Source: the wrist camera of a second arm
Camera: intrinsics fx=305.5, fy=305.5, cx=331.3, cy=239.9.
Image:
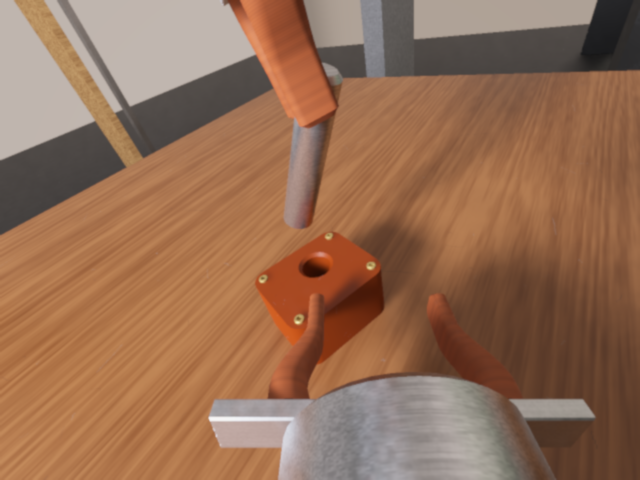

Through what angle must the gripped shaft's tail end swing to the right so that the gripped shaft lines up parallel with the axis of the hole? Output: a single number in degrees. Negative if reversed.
-18
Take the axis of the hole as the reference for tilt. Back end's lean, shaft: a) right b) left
a
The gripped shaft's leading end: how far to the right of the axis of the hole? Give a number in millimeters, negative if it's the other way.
-2.1
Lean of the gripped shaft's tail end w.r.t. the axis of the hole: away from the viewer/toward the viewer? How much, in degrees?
Toward, 13 degrees
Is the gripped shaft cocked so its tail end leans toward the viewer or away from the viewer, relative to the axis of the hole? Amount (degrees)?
Toward, 13 degrees
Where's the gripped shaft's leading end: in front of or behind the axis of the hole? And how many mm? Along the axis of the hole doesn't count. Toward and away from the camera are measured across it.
Behind, 13.8 mm
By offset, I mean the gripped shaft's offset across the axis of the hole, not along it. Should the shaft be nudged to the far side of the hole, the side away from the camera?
No
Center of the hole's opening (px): (315, 264)
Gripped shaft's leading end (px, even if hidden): (298, 220)
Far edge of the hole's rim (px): (312, 255)
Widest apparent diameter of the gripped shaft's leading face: 22 px
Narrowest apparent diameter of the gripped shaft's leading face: 15 px
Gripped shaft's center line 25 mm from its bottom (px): (304, 182)
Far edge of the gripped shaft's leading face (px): (296, 213)
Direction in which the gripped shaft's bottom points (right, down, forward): [-0.19, 0.64, 0.74]
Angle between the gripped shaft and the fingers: 37 degrees
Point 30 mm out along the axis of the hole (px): (302, 219)
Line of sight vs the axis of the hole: 46 degrees
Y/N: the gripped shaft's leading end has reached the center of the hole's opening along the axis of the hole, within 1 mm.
No
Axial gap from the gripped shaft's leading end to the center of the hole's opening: 20.2 mm
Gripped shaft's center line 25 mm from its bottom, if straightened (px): (284, 178)
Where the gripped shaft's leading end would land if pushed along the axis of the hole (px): (306, 249)
